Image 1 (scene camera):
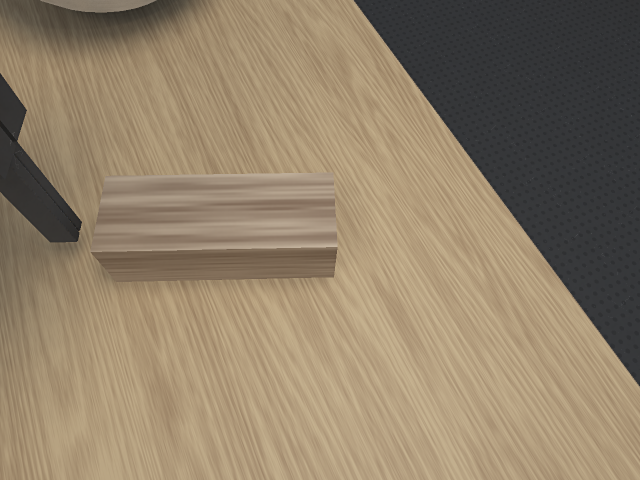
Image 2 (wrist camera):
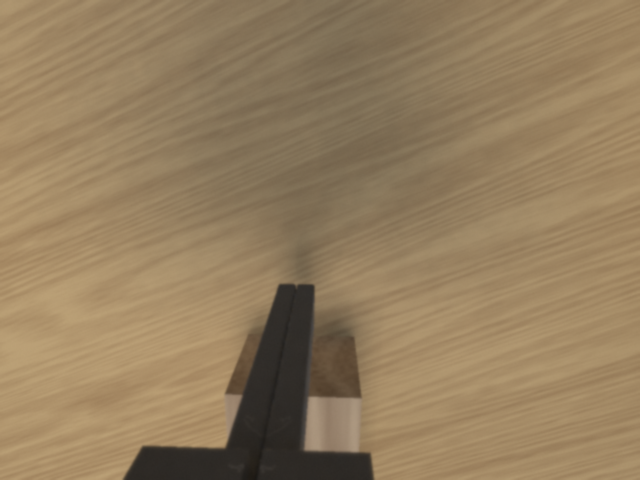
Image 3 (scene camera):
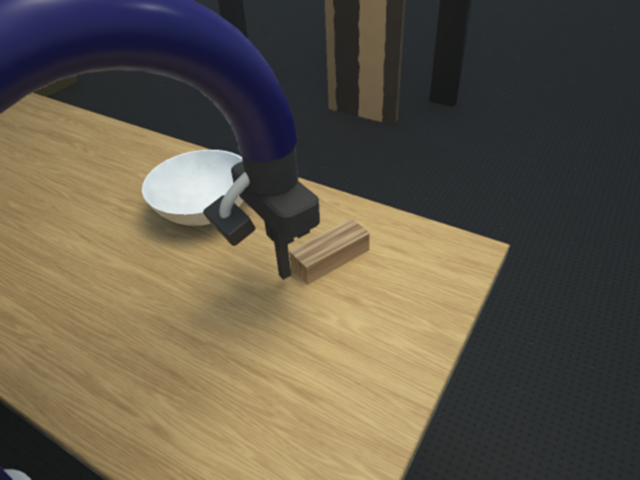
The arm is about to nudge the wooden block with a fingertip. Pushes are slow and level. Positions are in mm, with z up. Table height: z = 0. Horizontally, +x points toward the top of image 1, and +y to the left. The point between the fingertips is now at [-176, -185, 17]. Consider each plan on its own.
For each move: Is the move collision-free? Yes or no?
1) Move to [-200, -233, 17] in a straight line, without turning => No
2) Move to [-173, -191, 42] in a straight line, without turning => Yes
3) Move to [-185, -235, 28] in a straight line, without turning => No
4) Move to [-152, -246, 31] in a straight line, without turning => No
